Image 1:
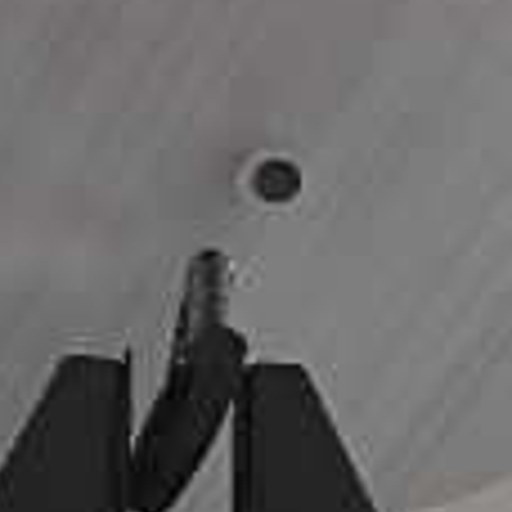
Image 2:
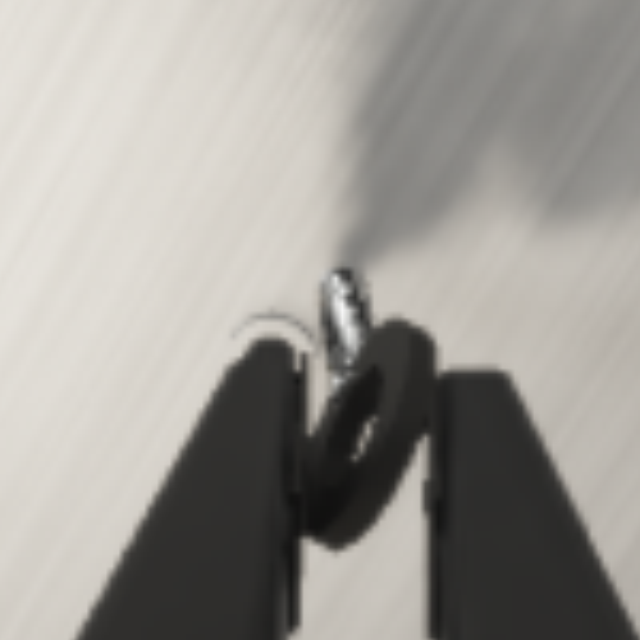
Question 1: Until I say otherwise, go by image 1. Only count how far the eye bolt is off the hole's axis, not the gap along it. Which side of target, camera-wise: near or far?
Far.
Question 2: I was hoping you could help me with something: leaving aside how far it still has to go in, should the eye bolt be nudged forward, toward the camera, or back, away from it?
forward
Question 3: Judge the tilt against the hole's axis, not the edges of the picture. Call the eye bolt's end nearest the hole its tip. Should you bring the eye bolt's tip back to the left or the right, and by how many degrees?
The left, 6°
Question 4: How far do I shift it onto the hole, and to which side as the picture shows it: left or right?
5.8 mm to the right
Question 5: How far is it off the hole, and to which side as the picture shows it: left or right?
5.8 mm to the left
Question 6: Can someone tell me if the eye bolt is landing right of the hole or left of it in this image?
It's landing left of it.
